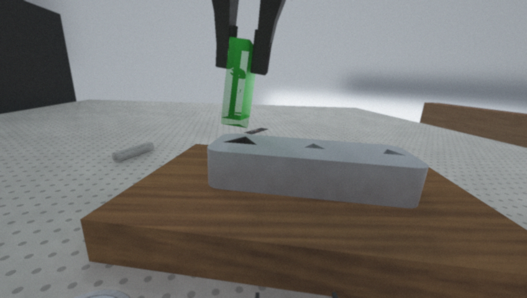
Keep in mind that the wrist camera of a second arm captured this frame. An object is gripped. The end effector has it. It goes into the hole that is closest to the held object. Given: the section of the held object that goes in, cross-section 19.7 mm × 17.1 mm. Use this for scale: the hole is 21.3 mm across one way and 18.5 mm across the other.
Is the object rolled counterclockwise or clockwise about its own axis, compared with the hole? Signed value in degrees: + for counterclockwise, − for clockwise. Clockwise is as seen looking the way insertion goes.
0

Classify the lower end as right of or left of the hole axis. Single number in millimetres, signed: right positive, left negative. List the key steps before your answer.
Lower end at (236, 125), hole at (241, 140)
Gap along the axis ≈ 10.2 mm
Pushed straight in, it lands at (235, 138)
Its miss has a component of 6.0 px left
Scale that way ≈ 1.37 px/mm
Offset = 6.0 / 1.37 = 4.4 mm
=> -4.4

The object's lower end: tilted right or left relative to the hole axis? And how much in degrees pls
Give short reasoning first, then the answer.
Lower end at (236, 125)
50 mm back along its center line: (244, 53)
If it were straight, that would be at (236, 51)
The difference has a component of 7.9 px right
At about 1.49 px/mm, that's 7.9 / 1.49 = 5.3 mm
Its rear end leans asin(5.3 / 50) = 6° that way, so its lower end points left
=> 6 deg left

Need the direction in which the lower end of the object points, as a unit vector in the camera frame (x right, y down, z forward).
[-0.14, 0.97, 0.21]

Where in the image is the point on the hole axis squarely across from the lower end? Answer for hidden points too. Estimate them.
(242, 127)
